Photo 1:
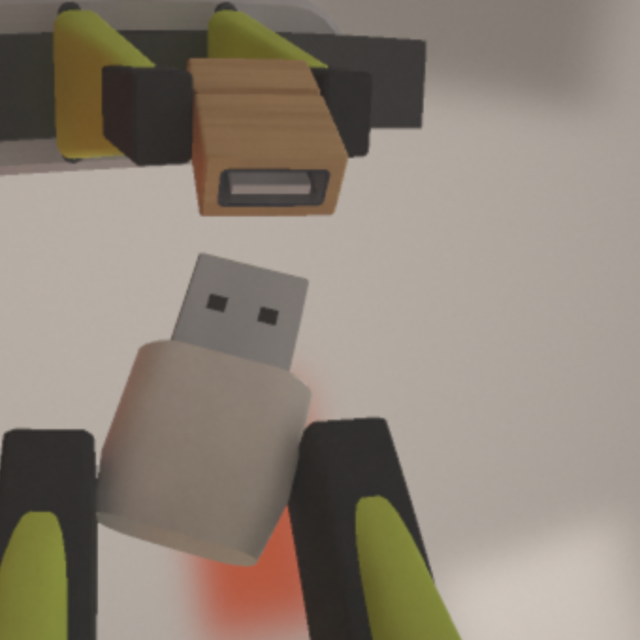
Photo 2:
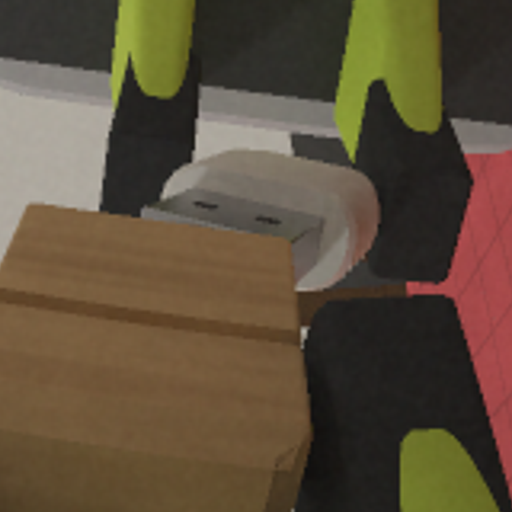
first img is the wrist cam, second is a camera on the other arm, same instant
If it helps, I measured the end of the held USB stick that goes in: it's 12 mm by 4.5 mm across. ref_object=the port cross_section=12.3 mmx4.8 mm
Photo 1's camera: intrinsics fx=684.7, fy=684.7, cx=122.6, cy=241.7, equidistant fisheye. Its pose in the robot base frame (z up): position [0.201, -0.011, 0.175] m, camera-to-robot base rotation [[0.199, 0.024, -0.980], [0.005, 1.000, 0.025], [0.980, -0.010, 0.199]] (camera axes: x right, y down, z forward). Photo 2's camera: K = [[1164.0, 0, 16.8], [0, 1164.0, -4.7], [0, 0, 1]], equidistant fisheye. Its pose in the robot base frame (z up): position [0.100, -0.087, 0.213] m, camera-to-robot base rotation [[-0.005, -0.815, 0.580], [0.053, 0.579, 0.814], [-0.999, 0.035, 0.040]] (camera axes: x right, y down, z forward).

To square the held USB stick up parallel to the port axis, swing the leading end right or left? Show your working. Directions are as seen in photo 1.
Leading end at (252, 276)
20 mm back along its center line: (203, 448)
If it were straight, that would be at (281, 440)
The difference has a component of 80.0 px left
At about 10.98 px/mm, that's 80.0 / 10.98 = 7.3 mm
Its tail end leans asin(7.3 / 20) = 21° that way, so its leading end points right
=> left

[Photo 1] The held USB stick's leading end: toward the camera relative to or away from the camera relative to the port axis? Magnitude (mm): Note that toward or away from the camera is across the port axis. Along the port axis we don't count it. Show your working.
Photo 1: leading end at (252, 276), port at (273, 188)
Photo 2: leading end at (208, 253), port at (149, 285)
Let g be the gap along the axis, d the offset away from photo 1's camera, and s the offset to the right in photo 1
s ≈ -4.6 mm
In photo 1 it looks 8.5 mm out along the axis: 0.66 g + 0.75 d + 0.03 s = 8.5
In photo 2 it looks 3.0 mm out along the axis: 0.44 g - 0.86 d + 0.27 s = 3.0
Solving: g = 11.8 mm, d = 1.1 mm
=> away, 1.1 mm

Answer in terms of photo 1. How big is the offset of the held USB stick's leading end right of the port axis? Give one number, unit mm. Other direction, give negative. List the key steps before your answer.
Leading end at (252, 276), port at (273, 188)
Gap along the axis ≈ 11.8 mm
Pushed straight in, it lands at (237, 203)
Its miss has a component of 38.6 px left
Scale that way ≈ 8.4 px/mm
Offset = 38.6 / 8.4 = 4.6 mm
=> -4.6

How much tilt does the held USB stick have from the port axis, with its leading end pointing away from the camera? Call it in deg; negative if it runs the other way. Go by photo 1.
-4

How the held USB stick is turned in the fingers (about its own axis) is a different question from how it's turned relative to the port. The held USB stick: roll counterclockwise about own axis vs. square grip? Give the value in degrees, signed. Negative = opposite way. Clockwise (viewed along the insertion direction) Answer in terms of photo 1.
2

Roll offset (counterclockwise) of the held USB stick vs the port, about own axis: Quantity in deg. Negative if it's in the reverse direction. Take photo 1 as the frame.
0
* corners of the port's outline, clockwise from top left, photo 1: (224, 172), (327, 172), (319, 203), (220, 203)
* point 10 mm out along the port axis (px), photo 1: (289, 247)
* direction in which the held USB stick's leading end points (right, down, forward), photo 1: [0.32, -0.77, 0.55]
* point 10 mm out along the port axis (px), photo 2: (157, 226)
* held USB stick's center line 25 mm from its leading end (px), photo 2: (291, 204)
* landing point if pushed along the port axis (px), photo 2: (205, 326)

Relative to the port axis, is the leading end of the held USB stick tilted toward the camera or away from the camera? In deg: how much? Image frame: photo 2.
toward, 11°

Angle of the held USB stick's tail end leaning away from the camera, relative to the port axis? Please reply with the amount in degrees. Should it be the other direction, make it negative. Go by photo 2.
11
